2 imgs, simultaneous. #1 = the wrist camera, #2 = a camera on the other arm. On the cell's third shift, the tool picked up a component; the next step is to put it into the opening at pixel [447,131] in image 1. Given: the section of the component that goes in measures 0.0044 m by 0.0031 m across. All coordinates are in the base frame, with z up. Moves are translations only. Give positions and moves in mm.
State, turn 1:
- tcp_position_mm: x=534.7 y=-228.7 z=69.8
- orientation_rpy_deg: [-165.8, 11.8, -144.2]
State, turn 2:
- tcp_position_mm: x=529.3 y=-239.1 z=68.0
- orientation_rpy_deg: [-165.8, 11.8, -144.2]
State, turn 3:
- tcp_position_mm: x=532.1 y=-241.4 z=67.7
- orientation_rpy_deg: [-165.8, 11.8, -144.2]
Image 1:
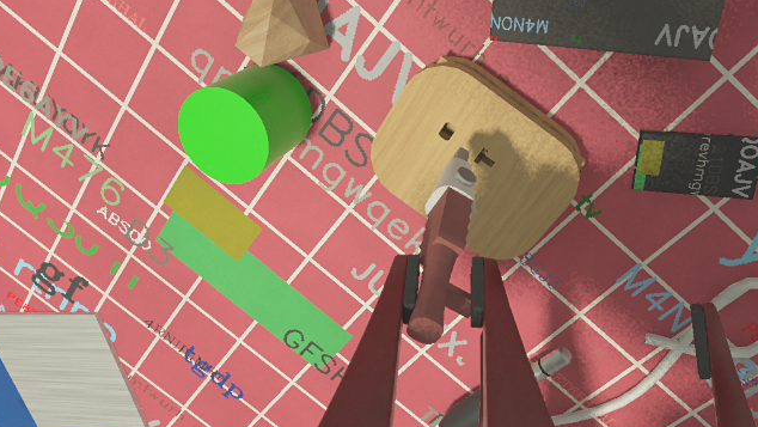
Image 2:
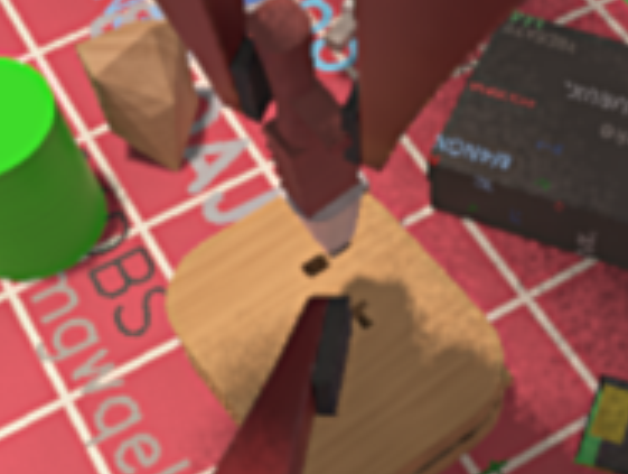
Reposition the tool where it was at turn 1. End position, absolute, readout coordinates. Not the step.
x=534.7 y=-228.7 z=69.8
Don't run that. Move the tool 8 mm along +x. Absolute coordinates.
x=540.1 y=-241.4 z=67.7
